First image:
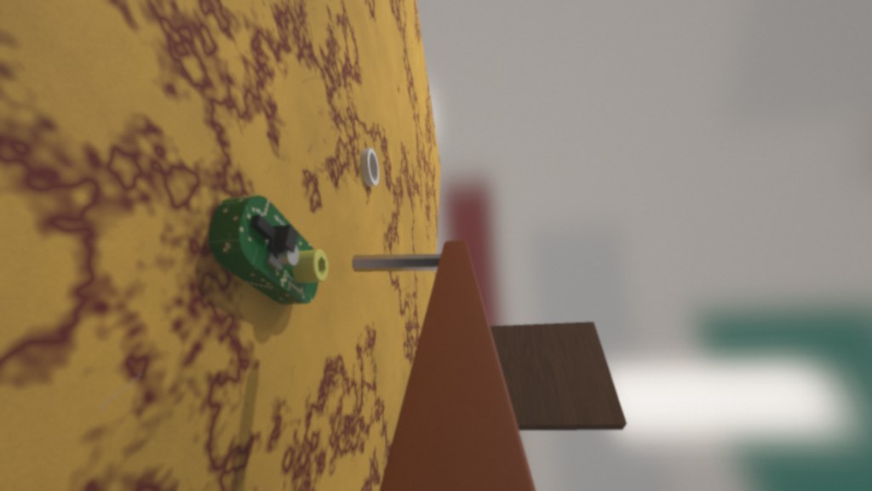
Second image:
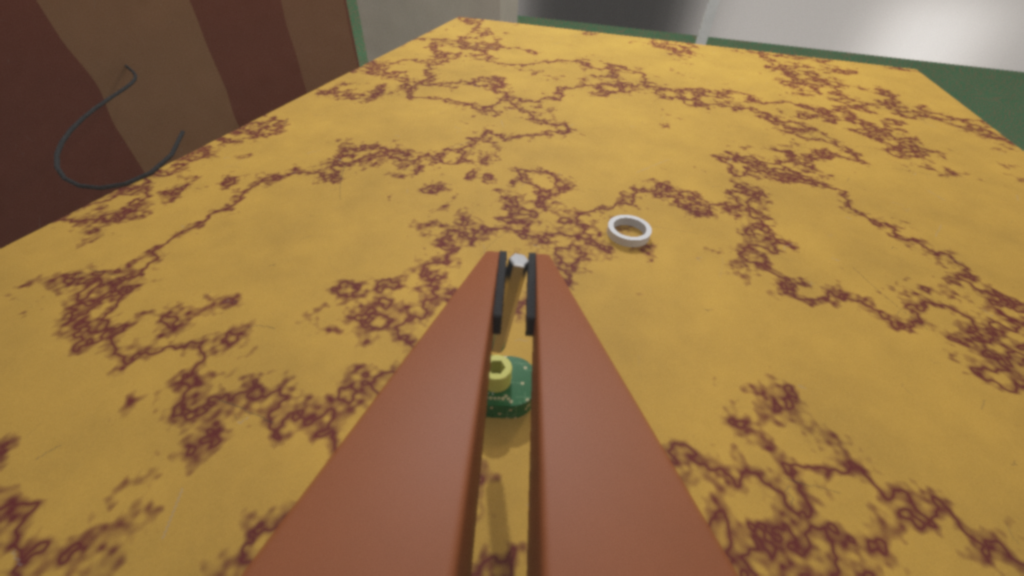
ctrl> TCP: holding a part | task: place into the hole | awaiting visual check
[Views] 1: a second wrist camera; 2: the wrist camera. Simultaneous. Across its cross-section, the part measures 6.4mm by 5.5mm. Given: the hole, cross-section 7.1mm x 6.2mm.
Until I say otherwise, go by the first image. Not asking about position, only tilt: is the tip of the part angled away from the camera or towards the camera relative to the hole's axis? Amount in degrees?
8.1° towards
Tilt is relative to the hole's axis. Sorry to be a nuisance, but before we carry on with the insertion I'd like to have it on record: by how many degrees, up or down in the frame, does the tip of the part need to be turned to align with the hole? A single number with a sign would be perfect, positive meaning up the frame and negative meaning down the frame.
-3.0°
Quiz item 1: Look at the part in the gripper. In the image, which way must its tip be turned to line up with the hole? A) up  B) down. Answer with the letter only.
B
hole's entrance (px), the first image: (321, 265)
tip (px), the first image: (353, 263)
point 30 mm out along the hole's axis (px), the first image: (399, 260)
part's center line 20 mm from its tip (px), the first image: (407, 262)
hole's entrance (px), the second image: (496, 366)
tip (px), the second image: (496, 347)
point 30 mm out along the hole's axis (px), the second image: (497, 315)
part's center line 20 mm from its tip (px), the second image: (506, 310)
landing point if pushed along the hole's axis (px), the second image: (496, 366)
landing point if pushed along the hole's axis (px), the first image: (321, 265)
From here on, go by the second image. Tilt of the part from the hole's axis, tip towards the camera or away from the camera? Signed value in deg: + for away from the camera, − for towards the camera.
-0.7
